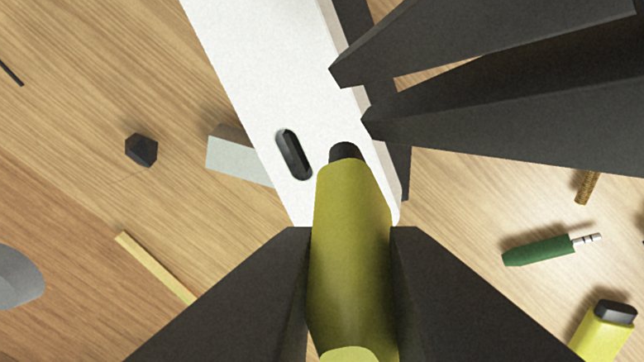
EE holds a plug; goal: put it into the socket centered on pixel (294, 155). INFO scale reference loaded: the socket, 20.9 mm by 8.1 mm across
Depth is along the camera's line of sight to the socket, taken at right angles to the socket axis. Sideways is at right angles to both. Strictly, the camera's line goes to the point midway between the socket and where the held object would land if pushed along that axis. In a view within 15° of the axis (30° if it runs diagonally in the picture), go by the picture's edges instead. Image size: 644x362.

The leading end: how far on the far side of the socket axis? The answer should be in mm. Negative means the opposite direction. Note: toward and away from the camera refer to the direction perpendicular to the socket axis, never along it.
-26.9
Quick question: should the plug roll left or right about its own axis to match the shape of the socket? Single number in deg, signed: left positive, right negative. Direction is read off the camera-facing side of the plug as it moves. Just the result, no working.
-1
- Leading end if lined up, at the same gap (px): (258, 224)
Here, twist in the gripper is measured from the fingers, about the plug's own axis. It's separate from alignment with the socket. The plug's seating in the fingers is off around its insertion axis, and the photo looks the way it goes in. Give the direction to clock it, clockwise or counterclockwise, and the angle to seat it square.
clockwise, 21°
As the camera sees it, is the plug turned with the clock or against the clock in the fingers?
against
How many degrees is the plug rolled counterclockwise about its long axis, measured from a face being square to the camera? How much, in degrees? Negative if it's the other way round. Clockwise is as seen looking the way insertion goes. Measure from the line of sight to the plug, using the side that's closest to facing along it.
21
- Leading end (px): (354, 172)
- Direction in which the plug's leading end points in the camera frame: [0.00, -0.59, 0.81]
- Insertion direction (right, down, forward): [0.16, -0.47, 0.87]
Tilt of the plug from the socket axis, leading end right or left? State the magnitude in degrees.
Left, 11 degrees
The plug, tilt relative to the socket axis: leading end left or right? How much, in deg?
Left, 11 degrees
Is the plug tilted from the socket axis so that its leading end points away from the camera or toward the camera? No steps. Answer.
Toward
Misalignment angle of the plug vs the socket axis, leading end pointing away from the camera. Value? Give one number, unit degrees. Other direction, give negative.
-5
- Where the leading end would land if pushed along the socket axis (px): (371, 109)
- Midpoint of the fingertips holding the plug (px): (351, 239)
